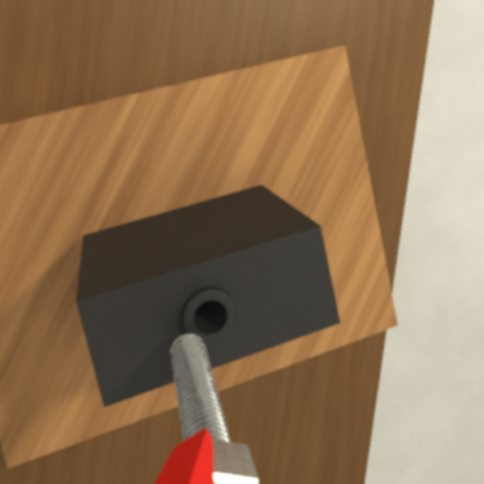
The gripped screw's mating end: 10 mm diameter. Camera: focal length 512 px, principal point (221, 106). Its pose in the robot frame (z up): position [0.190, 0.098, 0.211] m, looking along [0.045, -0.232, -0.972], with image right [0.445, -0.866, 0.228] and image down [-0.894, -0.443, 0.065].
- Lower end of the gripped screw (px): (187, 349)
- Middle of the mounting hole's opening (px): (210, 317)
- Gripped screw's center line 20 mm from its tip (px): (197, 396)
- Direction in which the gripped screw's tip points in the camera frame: [-0.18, -0.10, 0.98]
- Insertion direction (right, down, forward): [-0.23, -0.06, 0.97]
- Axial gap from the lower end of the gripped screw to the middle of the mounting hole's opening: 2.6 mm
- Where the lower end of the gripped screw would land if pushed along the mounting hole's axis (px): (186, 344)
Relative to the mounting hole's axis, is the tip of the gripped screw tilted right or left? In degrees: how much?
Right, 3 deg
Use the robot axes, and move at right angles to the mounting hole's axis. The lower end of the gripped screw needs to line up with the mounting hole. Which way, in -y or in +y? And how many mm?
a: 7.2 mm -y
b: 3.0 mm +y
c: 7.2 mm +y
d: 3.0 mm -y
d
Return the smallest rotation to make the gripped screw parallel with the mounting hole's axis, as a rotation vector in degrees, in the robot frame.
[1, 3, 0]
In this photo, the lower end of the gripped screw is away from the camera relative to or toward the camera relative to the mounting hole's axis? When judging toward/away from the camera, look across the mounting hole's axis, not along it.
Away
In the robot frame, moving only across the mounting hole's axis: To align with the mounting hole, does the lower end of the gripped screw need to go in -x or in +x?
+x
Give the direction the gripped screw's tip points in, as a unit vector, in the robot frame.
[0.06, -0.02, -1.00]
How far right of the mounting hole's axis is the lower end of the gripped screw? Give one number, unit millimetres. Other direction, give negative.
-9.2
